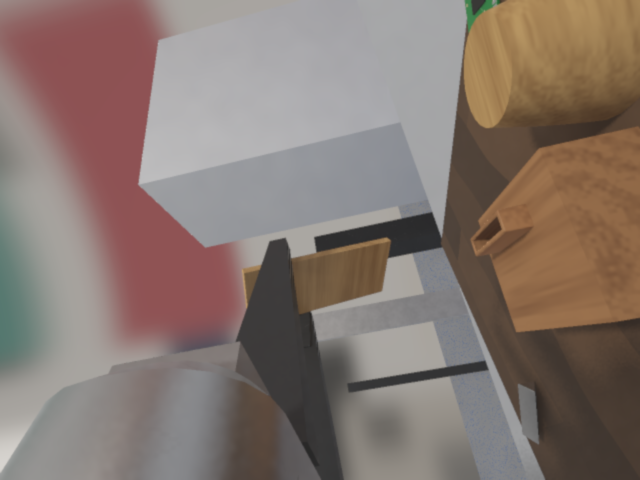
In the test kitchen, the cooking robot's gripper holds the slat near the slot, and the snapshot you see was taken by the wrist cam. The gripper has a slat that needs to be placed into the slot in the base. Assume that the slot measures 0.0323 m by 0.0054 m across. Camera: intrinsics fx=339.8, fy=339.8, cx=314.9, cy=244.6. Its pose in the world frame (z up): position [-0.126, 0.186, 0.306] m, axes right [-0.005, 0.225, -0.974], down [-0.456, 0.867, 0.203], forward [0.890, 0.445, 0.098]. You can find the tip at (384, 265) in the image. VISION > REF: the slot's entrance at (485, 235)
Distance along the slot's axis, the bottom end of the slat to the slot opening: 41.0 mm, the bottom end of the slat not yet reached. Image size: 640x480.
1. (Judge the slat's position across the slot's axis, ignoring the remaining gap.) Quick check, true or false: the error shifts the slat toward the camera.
False
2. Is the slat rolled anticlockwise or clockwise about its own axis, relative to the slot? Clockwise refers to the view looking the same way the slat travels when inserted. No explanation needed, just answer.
Anticlockwise
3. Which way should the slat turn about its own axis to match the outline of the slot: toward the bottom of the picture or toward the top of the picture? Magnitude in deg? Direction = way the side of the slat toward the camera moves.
Down, 37°
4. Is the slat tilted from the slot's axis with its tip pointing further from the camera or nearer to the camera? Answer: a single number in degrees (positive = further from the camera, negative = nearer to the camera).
25
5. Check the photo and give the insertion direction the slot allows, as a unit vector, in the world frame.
[0.00, 0.00, -1.00]
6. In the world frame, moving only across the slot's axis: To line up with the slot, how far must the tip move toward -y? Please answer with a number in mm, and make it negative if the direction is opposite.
14.1
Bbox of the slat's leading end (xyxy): [379, 237, 391, 291]
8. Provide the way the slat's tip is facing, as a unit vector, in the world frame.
[0.38, 0.19, -0.90]
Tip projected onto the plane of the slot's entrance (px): (471, 248)
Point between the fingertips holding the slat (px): (293, 279)
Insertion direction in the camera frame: [0.97, -0.20, -0.10]
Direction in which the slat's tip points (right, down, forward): [0.92, -0.19, 0.34]
